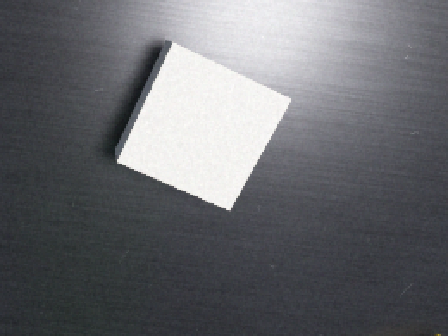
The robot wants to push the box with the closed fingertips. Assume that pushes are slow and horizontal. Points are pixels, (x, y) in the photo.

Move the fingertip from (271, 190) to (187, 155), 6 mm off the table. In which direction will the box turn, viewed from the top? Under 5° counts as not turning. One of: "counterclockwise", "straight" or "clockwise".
clockwise
